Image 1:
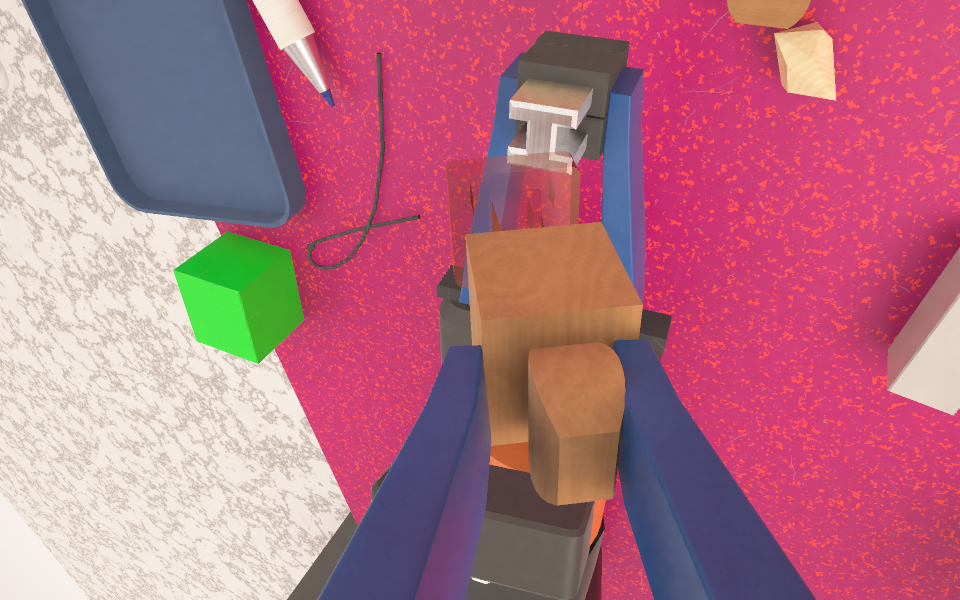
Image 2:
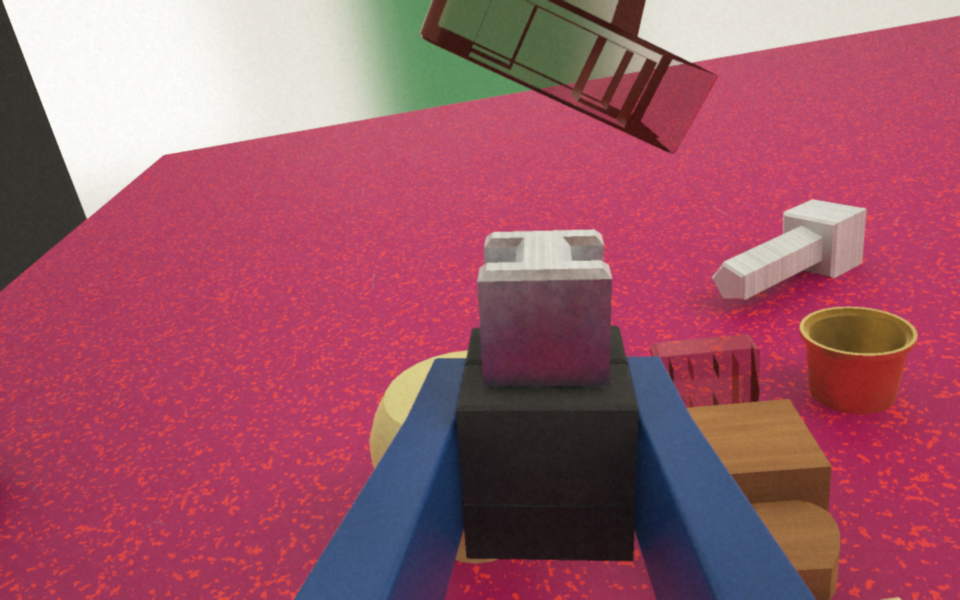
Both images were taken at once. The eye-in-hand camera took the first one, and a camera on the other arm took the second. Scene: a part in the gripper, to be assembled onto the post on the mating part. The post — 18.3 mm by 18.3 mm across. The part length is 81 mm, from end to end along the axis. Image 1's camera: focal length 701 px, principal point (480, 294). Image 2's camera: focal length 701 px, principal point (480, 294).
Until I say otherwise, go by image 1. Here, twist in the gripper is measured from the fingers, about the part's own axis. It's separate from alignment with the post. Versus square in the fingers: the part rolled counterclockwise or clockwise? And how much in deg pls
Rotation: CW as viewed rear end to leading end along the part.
Clockwise, 3°
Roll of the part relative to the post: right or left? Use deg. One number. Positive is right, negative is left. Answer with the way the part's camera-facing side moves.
-3
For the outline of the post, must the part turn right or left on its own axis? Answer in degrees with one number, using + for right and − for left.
3
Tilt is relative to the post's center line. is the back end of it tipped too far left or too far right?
right
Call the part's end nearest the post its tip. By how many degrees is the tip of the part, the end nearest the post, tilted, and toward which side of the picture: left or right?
27° to the left
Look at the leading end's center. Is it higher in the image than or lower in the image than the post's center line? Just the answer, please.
Lower
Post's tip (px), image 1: (539, 140)
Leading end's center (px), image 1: (509, 211)
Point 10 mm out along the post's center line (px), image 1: (528, 156)
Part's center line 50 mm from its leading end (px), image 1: (548, 341)
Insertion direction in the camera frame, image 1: [0.35, -0.57, 0.74]
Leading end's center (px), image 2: (542, 82)
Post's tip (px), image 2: (543, 248)
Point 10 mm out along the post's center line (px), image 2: (542, 182)
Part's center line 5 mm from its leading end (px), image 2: (560, 42)
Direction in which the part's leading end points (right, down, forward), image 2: [-0.40, 0.84, 0.37]
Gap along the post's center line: 24.6 mm
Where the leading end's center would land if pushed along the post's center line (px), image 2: (545, 269)
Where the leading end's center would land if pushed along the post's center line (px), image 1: (538, 167)
